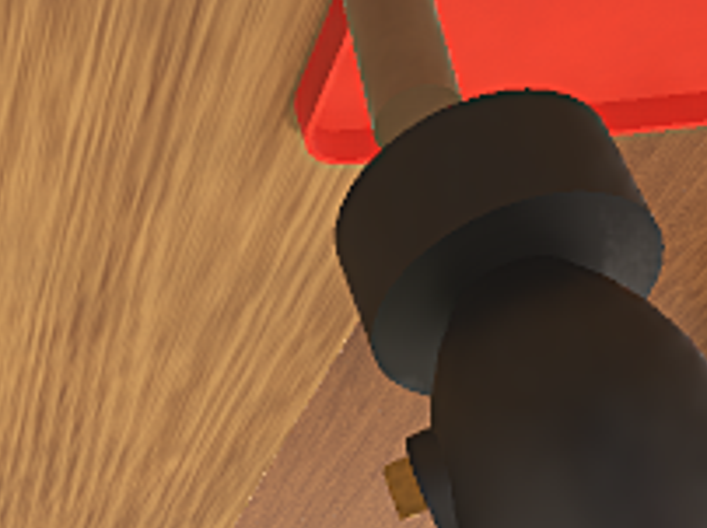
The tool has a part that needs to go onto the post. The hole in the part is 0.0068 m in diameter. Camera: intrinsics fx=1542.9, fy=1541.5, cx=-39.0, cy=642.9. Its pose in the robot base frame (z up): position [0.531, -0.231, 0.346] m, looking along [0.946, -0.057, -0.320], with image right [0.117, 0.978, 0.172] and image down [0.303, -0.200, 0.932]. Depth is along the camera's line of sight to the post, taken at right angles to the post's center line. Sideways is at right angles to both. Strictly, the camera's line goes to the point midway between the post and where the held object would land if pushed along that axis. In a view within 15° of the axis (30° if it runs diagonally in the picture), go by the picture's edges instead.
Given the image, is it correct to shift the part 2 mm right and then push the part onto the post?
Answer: Not yet. That move goes the wrong way. Swing the part's back end 6° left and 6° closer to the camera, pivoting on its leading end. Move the part 2 mm left. Then guide it straight on.

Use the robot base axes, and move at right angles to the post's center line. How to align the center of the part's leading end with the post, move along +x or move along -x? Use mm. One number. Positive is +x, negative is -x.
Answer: 1

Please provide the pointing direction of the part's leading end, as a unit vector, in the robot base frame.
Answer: [0.21, 0.01, -0.98]

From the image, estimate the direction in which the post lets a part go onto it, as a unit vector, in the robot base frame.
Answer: [0.27, 0.13, -0.95]

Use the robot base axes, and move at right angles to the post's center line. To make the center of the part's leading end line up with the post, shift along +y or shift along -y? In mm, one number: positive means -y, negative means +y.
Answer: 2
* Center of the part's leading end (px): [469, 199]
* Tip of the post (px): [418, 122]
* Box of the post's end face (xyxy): [373, 84, 465, 158]
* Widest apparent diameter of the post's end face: 96 px
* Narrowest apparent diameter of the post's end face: 69 px
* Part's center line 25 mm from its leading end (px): [602, 501]
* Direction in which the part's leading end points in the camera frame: [-0.14, -0.85, 0.52]
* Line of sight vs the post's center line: 40°
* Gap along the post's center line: 9 mm
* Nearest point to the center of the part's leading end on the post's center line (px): [442, 213]
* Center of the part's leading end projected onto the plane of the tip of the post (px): [444, 108]
